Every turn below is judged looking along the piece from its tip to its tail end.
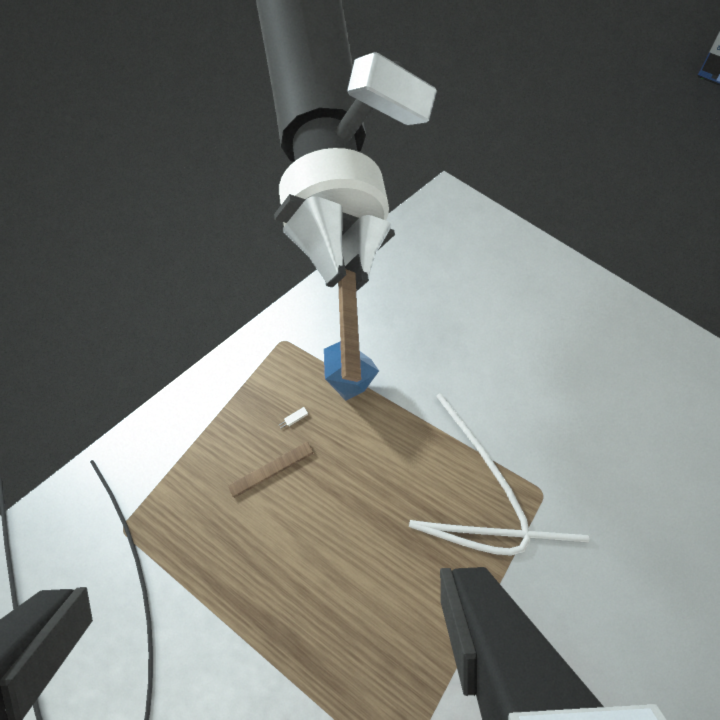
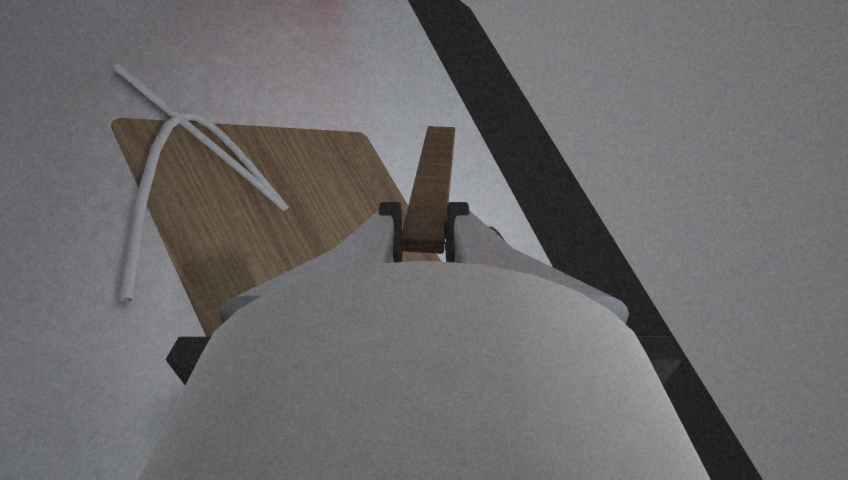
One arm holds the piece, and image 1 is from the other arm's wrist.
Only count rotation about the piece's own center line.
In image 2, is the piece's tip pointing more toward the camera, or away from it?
away
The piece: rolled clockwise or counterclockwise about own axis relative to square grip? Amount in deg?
0 deg
